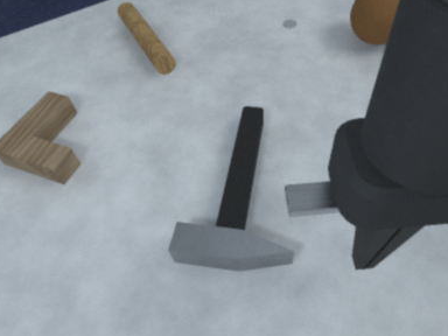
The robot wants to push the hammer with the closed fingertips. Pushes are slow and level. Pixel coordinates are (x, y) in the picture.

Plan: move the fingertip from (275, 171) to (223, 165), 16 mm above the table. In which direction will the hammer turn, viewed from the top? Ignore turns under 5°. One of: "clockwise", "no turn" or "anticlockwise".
anticlockwise
